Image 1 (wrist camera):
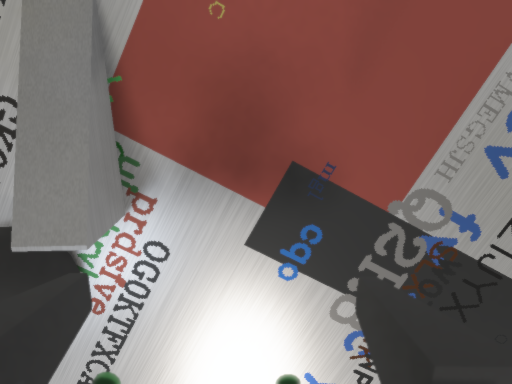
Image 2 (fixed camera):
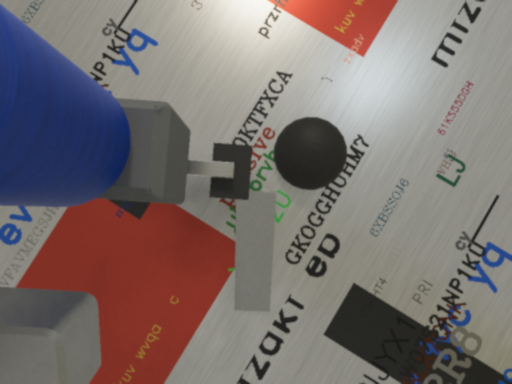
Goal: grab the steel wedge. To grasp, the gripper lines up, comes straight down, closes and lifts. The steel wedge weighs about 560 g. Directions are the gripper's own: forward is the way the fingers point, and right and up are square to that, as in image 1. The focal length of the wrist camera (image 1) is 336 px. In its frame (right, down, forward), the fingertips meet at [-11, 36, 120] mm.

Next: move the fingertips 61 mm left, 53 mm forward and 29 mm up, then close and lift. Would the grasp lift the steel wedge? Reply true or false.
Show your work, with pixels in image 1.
Open fingertips: [8, 175] and [206, 177]
Their height above the table: 9 mm
Way in: clear.
The fingers overlap it by 27 mm from their tips.
Width at the pads: 32 mm
Once gripped, the pads press on it head-on.
Weight: about 560 g
Center of mass: [70, 151], 13 mm horizontally from the middle of where it's gripped
The pads can hold that.
Answer: true
